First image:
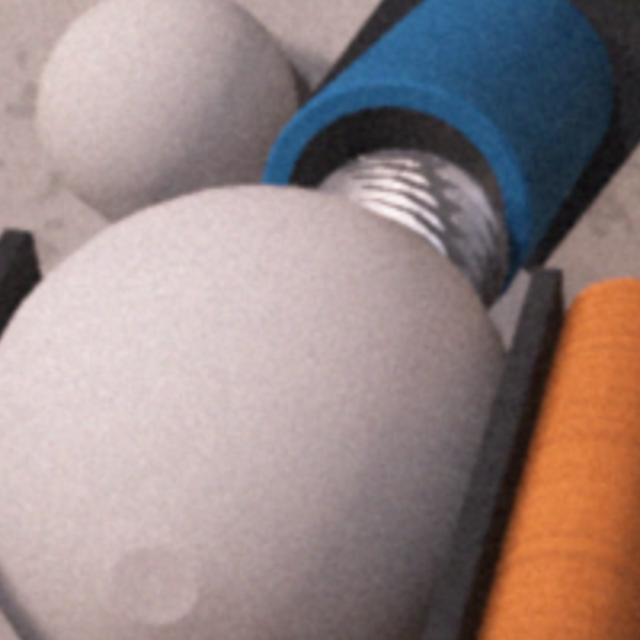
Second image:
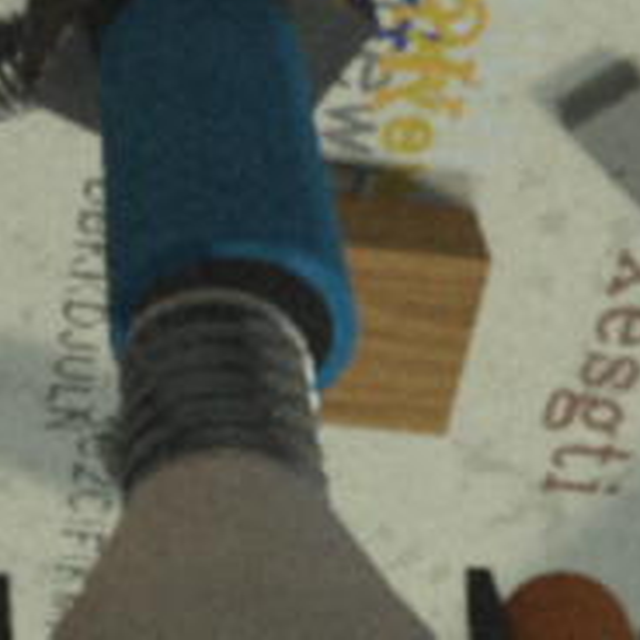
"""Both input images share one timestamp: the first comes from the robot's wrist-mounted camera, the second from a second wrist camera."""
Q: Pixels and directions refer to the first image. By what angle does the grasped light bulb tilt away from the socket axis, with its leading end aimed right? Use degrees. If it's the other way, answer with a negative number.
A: -1

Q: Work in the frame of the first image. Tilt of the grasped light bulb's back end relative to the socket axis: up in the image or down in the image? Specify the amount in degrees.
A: 0 degrees

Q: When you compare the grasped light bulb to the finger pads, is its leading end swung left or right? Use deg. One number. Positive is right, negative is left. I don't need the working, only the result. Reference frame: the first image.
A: 0

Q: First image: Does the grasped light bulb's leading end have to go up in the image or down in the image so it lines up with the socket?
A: Up

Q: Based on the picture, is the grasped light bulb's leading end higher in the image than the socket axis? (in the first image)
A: No
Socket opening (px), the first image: (395,212)
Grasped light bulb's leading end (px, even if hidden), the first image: (407,244)
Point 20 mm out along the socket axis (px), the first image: (317,304)
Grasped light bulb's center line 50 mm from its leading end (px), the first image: (179,551)
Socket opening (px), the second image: (232,334)
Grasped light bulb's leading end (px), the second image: (212,357)
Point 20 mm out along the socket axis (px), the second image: (257,540)
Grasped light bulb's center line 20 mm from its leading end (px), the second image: (231,572)
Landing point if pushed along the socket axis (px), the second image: (209,324)
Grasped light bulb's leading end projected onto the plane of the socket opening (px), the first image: (419,229)
